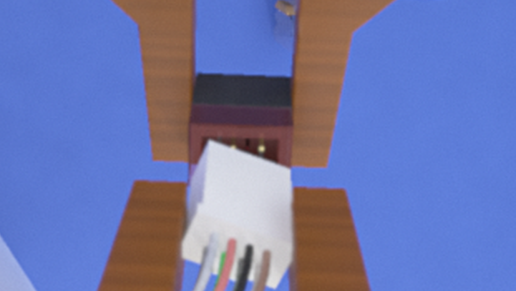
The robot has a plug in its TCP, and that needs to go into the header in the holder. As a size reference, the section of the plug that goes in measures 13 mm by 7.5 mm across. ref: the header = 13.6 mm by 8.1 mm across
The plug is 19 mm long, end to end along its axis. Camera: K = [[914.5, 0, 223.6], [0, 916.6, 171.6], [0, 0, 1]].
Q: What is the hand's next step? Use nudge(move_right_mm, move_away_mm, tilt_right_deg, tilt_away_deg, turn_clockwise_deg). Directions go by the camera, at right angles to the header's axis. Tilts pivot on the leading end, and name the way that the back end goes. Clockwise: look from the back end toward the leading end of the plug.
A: nudge(-0.2, 8.4, 0, -6, -20)
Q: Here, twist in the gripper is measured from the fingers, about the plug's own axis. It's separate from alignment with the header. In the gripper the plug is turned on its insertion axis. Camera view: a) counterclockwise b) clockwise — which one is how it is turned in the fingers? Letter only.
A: b
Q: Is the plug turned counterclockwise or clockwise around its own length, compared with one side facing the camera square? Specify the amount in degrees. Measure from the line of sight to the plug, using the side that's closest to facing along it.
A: 20° clockwise
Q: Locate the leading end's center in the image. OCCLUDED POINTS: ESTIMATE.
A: [240, 173]
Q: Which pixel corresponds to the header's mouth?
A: [239, 158]
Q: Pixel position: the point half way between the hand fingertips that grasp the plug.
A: [238, 216]
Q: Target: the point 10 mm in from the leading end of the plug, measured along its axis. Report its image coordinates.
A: [238, 212]
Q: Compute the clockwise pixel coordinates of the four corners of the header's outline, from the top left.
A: [201, 135], [279, 139], [277, 180], [200, 177]
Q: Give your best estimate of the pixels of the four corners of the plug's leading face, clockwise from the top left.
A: [209, 139], [290, 168], [270, 205], [191, 178]
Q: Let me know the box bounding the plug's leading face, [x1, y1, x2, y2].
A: [191, 139, 290, 205]
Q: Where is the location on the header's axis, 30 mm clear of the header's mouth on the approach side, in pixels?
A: [235, 251]
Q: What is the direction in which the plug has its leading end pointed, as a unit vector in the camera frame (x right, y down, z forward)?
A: [0.04, -0.56, 0.83]
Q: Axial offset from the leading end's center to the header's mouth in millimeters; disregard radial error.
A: 21.3 mm
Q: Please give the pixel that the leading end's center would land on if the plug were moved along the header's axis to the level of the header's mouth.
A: [242, 114]
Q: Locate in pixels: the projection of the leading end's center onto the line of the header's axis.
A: [236, 221]
